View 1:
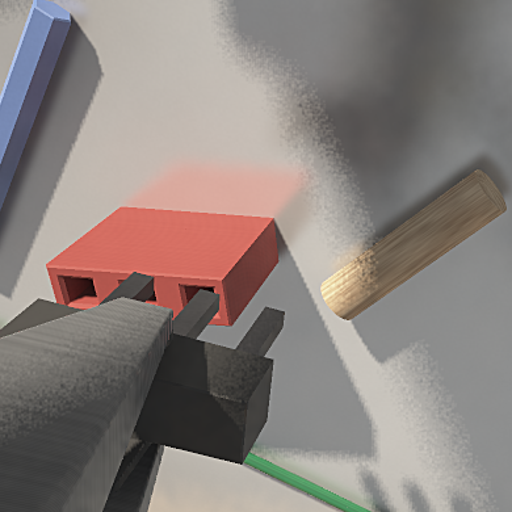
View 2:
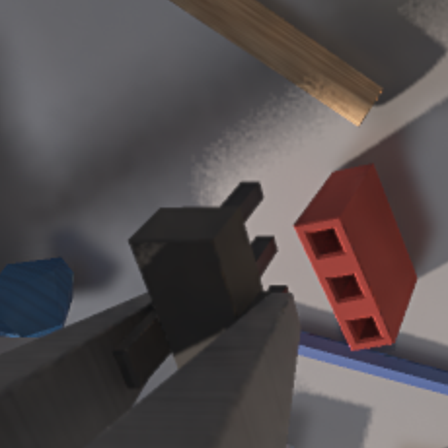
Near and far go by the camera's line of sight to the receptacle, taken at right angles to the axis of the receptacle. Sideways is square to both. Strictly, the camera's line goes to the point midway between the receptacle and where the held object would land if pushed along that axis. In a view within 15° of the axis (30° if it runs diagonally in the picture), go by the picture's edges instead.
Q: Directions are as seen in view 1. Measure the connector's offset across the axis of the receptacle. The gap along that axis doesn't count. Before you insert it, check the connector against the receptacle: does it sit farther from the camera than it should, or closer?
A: Closer

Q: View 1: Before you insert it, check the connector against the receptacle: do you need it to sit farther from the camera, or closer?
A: Farther

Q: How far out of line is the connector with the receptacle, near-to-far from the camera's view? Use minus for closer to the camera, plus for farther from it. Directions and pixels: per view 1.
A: -17.8 mm

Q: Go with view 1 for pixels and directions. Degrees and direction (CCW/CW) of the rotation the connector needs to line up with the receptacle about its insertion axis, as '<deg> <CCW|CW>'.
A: 12 CCW

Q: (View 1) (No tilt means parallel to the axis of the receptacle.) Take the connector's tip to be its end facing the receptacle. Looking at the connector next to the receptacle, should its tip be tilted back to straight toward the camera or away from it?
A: Its tip should be tilted back away from the camera.

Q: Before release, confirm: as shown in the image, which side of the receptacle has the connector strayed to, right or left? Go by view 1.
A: Right
